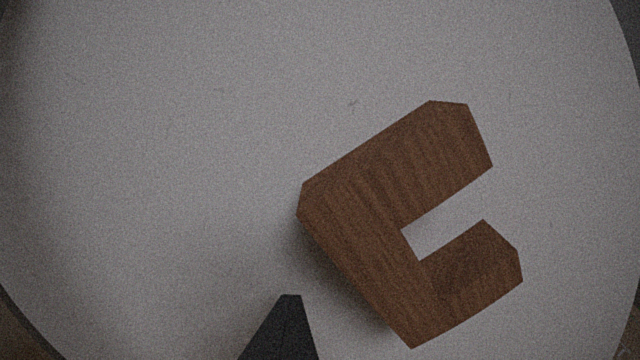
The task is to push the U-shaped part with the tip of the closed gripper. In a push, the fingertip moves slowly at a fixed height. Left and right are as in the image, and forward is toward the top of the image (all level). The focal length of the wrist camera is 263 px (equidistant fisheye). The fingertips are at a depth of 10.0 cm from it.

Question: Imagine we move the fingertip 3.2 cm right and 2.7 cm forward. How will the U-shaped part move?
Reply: It slides, and turns clockwise by about 15° (seen from above).
